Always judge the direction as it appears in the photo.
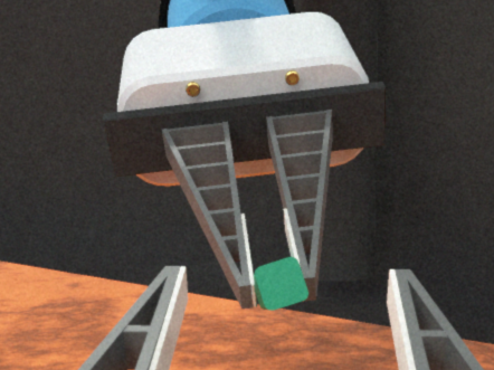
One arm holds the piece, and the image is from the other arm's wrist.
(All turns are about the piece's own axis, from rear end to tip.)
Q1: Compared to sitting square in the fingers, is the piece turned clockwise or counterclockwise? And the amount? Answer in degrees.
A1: 10.7° counterclockwise
